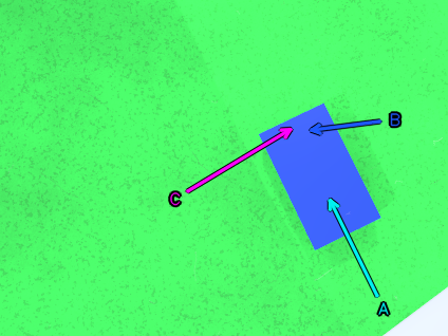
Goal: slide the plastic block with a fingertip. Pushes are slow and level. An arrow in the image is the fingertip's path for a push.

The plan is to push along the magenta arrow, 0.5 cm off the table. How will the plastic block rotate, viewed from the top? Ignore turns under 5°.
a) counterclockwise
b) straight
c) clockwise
c

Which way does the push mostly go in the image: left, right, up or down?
right
